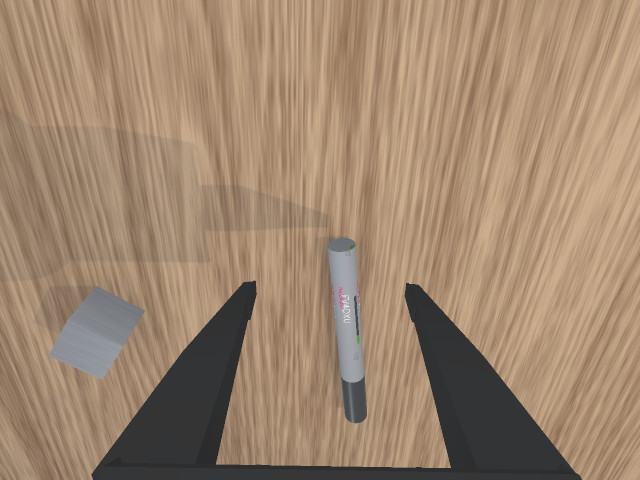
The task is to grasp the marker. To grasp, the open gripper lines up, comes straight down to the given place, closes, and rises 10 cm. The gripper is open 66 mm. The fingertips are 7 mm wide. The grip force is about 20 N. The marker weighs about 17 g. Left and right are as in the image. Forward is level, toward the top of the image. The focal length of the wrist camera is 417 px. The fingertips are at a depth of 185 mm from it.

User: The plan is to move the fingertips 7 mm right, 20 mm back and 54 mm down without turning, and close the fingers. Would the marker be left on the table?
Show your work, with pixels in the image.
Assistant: Open fingertips: (284, 262) and (398, 264)
Their height above the table: 8 mm
Way in: clear.
The fingers overlap it by 8 mm from their tips.
Width at the pads: 16 mm
Once gripped, the pads press on it about 10° from head-on.
Weight: about 17 g
Center of mass: (349, 340), 58 mm horizontally from the middle of where it's gripped
The pads can hold that.
Answer: No.
